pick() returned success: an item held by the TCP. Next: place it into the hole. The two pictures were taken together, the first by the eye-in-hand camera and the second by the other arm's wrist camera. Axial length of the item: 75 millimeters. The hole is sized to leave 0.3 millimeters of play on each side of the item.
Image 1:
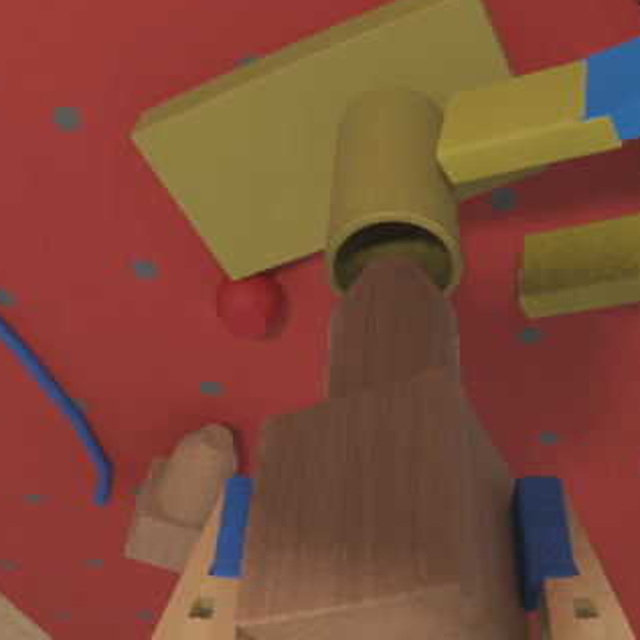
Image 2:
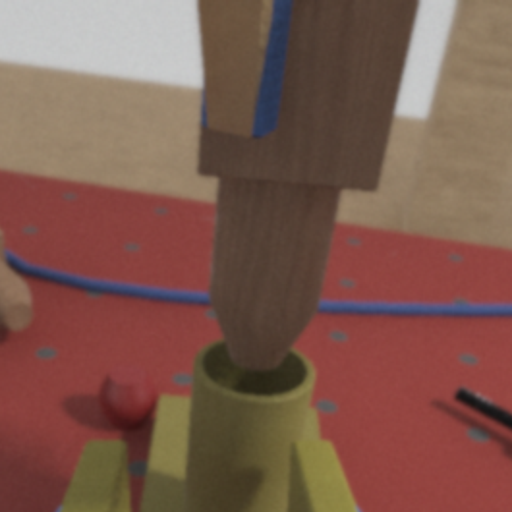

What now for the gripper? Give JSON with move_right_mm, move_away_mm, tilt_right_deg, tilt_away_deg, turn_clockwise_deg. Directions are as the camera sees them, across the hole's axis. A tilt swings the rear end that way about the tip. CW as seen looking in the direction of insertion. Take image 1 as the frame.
{"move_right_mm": -0.1, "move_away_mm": 0.0, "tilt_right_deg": 0, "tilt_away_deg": 0, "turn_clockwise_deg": 0}
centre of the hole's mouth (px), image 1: (393, 269)
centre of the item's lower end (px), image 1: (393, 277)
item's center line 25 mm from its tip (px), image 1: (393, 373)
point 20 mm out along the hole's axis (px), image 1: (392, 342)
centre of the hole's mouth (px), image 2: (254, 365)
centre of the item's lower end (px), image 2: (255, 356)
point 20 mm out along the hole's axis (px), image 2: (266, 280)
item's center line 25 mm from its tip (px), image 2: (271, 244)
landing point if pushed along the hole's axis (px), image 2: (254, 366)
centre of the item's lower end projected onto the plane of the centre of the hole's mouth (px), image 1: (393, 269)
